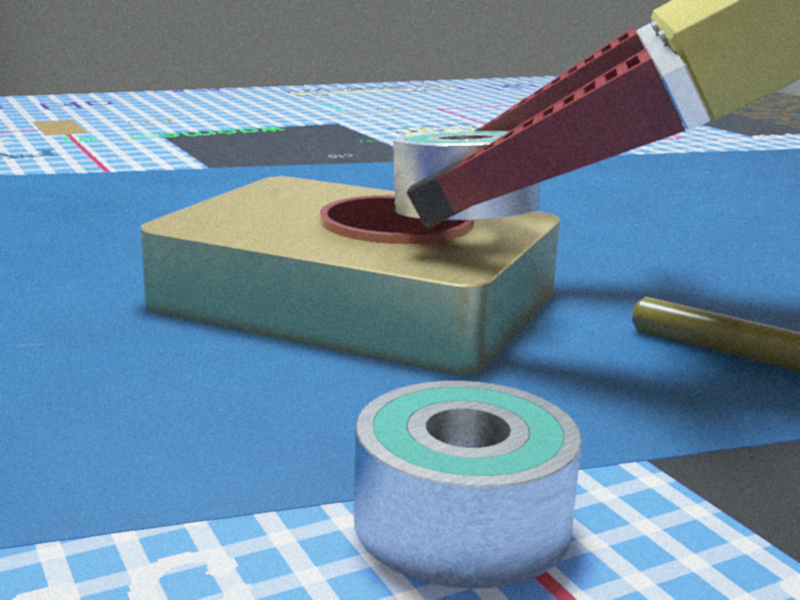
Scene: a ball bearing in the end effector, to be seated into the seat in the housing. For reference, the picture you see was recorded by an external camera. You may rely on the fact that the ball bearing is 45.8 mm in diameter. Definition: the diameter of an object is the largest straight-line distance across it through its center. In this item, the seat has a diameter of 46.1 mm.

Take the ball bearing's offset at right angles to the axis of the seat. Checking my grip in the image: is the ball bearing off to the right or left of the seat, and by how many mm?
Right, 22.7 mm

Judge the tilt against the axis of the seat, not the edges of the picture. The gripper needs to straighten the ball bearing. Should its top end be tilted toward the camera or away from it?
toward

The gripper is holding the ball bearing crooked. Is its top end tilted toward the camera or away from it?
away

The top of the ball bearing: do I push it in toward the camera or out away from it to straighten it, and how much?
In toward the camera, 6 degrees

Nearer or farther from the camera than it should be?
nearer

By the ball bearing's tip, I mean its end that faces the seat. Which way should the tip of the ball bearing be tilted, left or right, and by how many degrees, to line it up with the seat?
Left, 4 degrees
